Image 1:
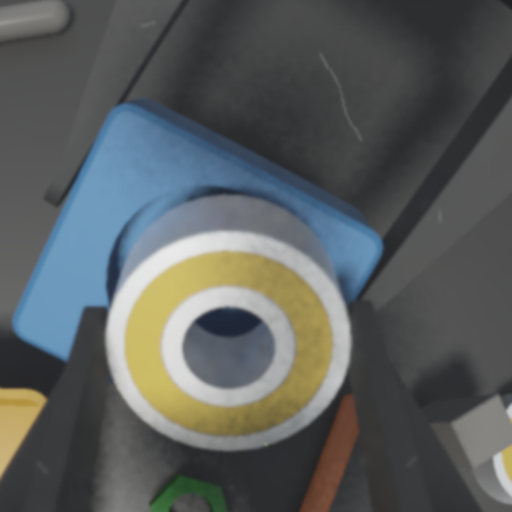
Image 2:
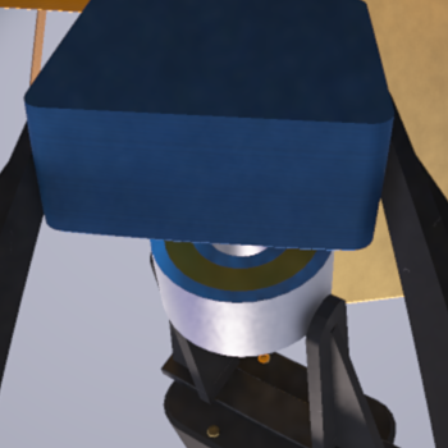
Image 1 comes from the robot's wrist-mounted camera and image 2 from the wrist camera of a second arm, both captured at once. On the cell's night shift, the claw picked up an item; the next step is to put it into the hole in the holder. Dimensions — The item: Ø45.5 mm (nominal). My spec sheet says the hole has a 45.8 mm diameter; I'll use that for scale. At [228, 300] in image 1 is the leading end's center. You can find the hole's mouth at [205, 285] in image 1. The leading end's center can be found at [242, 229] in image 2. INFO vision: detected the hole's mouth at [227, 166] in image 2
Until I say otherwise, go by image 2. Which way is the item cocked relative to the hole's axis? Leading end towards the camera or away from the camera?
towards

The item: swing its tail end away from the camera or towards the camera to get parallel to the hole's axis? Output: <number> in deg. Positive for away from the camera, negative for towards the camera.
-6
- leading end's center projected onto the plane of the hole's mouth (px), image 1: [228, 279]
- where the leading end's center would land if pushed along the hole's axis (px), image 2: [243, 176]

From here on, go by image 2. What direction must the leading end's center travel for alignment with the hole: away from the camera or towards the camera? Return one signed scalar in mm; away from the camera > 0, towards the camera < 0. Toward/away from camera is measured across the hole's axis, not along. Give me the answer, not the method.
+4

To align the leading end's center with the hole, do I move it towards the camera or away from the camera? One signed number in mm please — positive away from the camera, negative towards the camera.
+4
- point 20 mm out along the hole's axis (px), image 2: [227, 231]
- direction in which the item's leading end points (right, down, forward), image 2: [-0.08, -0.80, -0.60]

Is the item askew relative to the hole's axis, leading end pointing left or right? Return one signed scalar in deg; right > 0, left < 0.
-4

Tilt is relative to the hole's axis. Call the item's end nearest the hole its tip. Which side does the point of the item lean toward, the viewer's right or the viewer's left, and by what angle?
The viewer's left, 4°
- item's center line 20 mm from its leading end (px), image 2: [246, 281]
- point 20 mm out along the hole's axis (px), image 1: [202, 311]
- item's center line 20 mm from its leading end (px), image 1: [228, 343]
